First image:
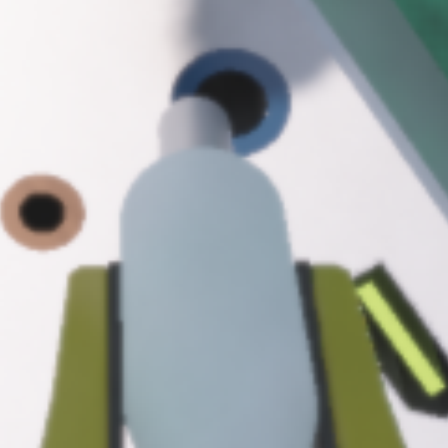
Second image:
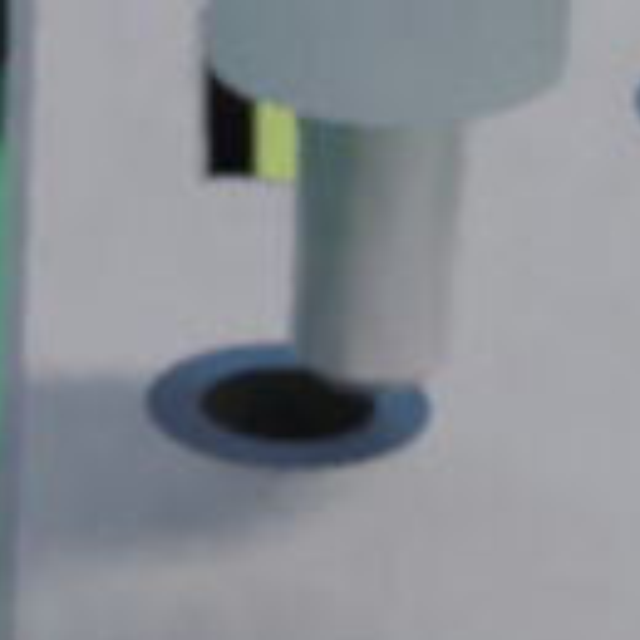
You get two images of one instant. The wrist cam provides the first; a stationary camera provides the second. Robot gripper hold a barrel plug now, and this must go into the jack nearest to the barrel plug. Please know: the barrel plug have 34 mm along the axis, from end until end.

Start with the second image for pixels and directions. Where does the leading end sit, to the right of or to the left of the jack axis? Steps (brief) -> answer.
Leading end at (371, 367), jack at (288, 405)
Gap along the axis ≈ 2.2 mm
Pushed straight in, it lands at (367, 427)
Its miss has a component of 80.8 px right
Scale that way ≈ 30.49 px/mm
Offset = 80.8 / 30.49 = 2.7 mm
Answer: Right
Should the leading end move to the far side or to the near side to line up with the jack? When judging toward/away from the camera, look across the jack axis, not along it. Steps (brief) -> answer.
The second image: leading end at (371, 367), jack at (288, 405)
The first image: leading end at (193, 123), jack at (230, 103)
Let g be the gap along the axis, d the offset away from the second image's camera, and s the offset to the right in the second image
s ≈ 2.6 mm
In the second image it looks 1.4 mm out along the axis: 0.9 g + 0.44 d = 1.4
In the first image it looks 1.1 mm out along the axis: 0.56 g + 0.75 d + 0.34 s = 1.1
Solving: g = 2.2 mm, d = -1.4 mm
Answer: Far side
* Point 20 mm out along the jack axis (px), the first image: (253, 292)
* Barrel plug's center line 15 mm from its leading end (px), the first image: (206, 263)
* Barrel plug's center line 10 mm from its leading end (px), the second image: (384, 81)
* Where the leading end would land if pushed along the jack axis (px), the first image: (191, 105)
